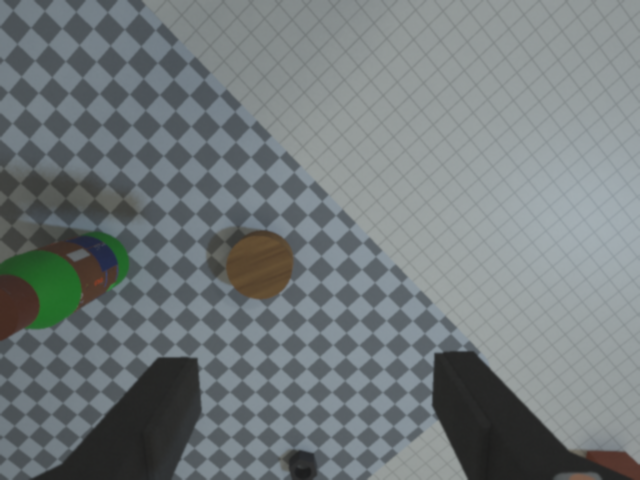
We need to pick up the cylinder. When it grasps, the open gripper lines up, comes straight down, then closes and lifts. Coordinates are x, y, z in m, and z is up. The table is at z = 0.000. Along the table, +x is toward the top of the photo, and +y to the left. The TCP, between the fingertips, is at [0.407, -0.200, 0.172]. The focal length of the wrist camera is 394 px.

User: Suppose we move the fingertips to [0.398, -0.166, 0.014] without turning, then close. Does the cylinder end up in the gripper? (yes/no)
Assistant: yes

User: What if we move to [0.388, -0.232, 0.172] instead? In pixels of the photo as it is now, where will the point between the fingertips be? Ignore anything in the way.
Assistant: [436, 446]

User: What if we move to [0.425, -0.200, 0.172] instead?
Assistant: [316, 314]
